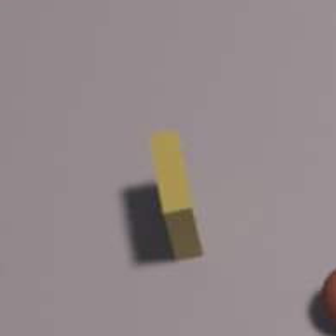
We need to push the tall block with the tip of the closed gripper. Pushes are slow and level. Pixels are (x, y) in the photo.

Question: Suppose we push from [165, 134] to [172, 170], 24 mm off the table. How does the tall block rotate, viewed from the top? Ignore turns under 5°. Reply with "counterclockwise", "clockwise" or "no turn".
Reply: no turn
